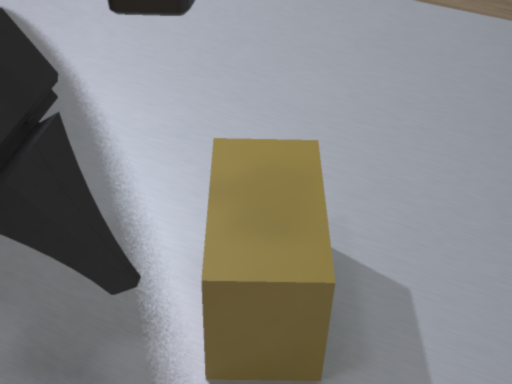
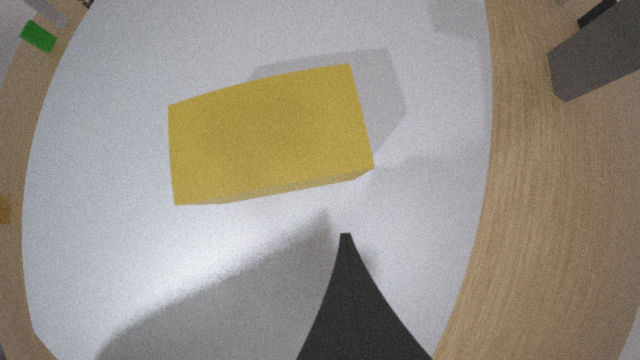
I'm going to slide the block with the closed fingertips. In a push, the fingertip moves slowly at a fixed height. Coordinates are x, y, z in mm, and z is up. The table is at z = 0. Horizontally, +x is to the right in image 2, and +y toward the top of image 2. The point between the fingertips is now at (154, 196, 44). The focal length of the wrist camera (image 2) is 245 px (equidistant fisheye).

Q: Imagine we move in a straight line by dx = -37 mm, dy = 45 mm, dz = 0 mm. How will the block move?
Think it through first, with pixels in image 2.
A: The push goes from (344, 242) to (280, 162).
In image 2, it goes mostly up.
The center of mass is at (271, 146). Projected to the push's height, it's at (268, 142).
The push's line passes through the center of mass.
Pushing up, through the center of mass, slides it with almost no turn.
Answer: It slides along with almost no turn.
